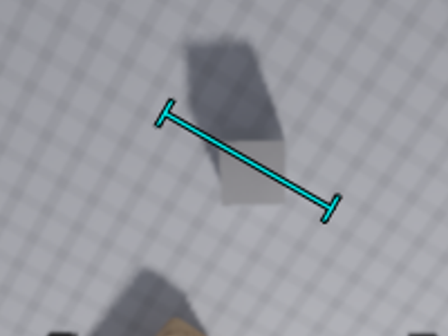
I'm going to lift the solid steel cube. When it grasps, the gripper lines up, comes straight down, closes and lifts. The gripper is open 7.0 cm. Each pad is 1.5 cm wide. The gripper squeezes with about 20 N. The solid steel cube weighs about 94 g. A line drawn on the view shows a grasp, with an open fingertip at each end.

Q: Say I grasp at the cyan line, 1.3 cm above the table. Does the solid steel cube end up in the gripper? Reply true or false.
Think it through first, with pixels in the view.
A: Open fingertips: (164, 113) and (331, 208)
Way in: clear.
The fingers overlap it by 1.0 cm from their tips.
Width at the pads: 3.0 cm
Once gripped, the pads press on it head-on.
Weight: about 94 g
Center of mass: (252, 165), 0.1 cm horizontally from the middle of where it's gripped
The pads can hold that.
Answer: true
